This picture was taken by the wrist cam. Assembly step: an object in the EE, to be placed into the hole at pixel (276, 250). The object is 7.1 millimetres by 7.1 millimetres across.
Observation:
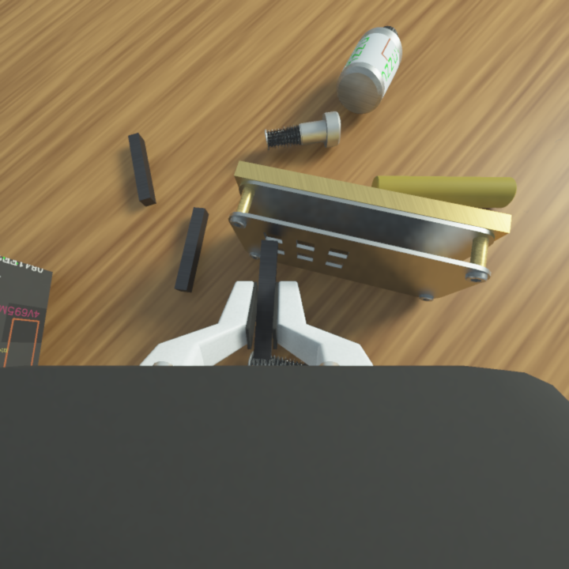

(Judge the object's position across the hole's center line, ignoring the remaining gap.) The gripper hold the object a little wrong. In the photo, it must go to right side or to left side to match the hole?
Right side
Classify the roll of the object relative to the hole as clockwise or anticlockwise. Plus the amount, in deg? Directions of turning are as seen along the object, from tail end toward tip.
Unclear from this view: probably between 25 deg clockwise and 4 deg anticlockwise. A closer look or another angle would help.
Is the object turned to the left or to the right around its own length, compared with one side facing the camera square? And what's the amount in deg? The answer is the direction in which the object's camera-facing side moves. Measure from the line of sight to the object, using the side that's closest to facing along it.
Can't tell exactly from this view: probably between 14 deg left and 15 deg right. I'd look again from closer, or from another side.
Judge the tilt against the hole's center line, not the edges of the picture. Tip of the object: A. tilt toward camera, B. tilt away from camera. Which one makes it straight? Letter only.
B
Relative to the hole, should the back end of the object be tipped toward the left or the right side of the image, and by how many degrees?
Toward the left side, 13 degrees
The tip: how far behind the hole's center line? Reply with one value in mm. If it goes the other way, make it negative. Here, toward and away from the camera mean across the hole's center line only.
-14
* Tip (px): [270, 242]
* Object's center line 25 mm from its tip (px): [266, 298]
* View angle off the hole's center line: 71 deg
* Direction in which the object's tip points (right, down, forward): [0.06, -0.99, 0.10]
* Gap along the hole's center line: 2 mm
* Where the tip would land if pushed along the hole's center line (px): [271, 237]
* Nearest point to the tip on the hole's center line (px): [274, 254]
